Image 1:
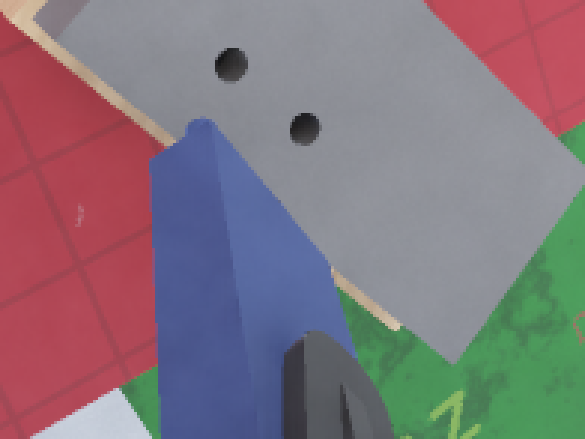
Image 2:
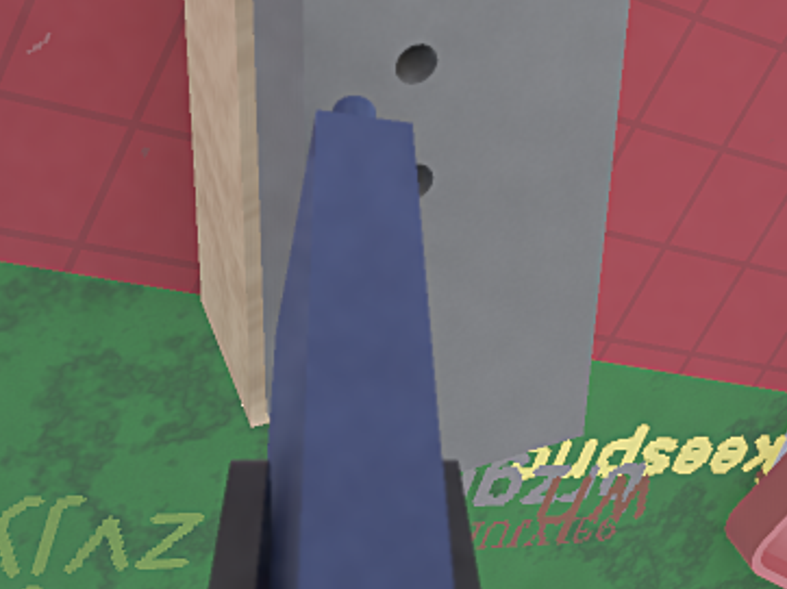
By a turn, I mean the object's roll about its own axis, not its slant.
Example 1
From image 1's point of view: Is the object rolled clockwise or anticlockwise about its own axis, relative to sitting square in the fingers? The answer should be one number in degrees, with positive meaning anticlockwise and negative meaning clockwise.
-9
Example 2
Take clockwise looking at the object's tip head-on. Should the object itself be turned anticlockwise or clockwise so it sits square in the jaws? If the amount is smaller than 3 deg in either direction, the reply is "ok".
Clockwise
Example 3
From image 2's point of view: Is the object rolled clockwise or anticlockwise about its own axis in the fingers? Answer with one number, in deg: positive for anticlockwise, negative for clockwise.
-9
